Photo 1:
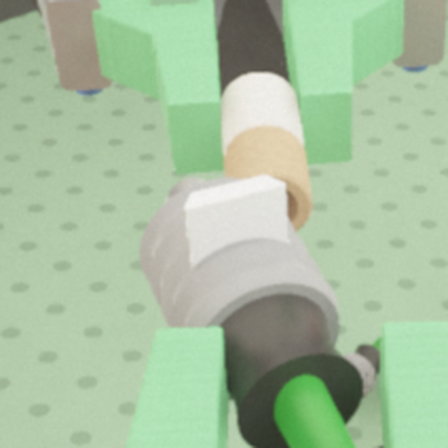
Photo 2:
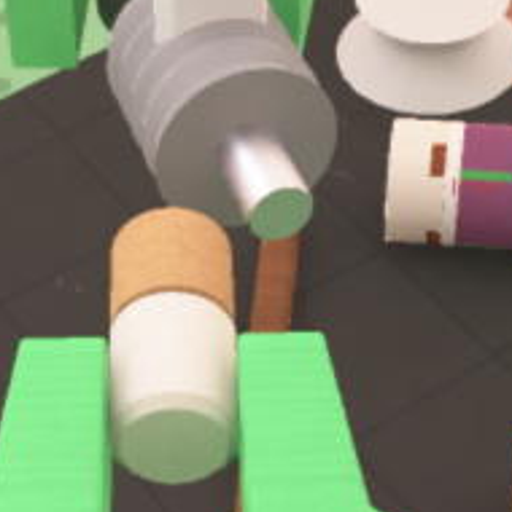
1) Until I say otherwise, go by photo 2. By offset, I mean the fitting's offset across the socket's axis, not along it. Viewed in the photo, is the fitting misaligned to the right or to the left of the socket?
Right
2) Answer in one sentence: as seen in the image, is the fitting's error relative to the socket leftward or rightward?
Its error is rightward.
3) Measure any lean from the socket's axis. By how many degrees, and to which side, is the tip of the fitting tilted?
16° to the right
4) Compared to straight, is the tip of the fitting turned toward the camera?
No
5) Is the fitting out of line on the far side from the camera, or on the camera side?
On the camera side, 3 mm.
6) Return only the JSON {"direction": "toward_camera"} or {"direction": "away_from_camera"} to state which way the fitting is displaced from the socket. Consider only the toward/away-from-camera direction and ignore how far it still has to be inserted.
{"direction": "toward_camera"}
